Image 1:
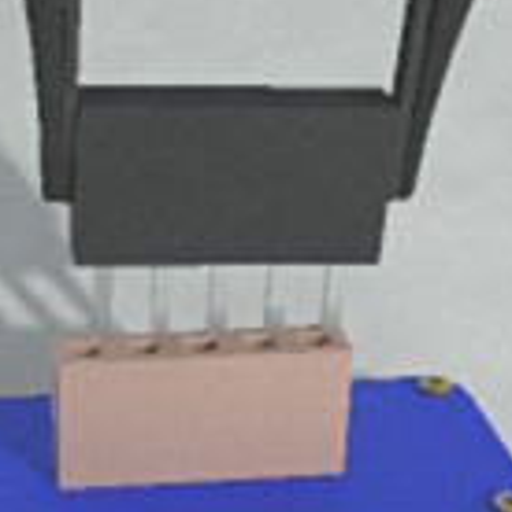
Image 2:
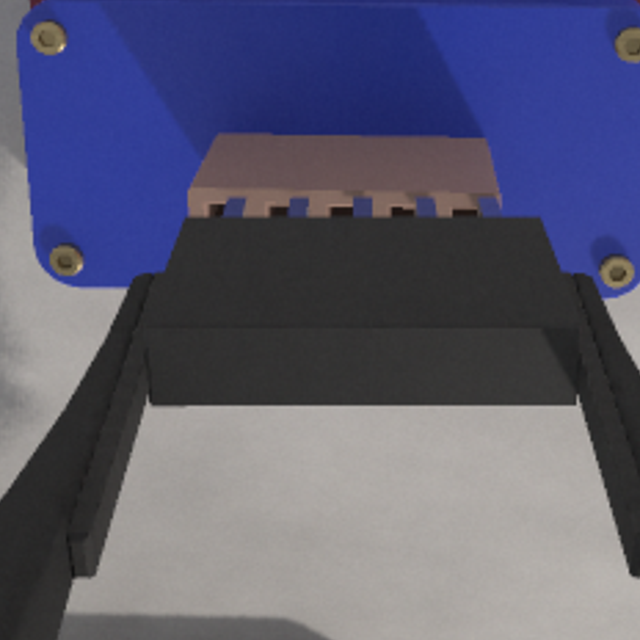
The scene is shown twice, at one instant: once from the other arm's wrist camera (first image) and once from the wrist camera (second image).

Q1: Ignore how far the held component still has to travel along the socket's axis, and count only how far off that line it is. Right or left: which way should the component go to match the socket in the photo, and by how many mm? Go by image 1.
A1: Left, 2 mm
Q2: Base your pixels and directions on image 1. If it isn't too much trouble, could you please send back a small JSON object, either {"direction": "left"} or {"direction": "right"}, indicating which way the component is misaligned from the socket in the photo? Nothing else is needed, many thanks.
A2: {"direction": "right"}
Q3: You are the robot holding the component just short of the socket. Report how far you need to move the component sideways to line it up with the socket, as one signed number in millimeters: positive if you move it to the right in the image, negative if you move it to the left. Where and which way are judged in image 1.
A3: -2 mm
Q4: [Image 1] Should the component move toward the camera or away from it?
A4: toward
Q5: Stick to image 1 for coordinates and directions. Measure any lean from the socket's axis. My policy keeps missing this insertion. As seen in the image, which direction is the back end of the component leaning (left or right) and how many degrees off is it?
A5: Right, 3 degrees
